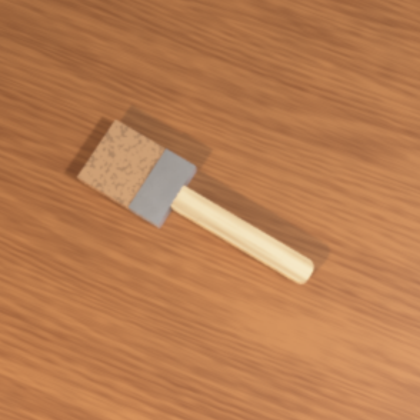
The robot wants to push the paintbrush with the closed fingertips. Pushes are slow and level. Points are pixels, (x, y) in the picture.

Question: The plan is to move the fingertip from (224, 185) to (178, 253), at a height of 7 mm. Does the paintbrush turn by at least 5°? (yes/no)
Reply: yes
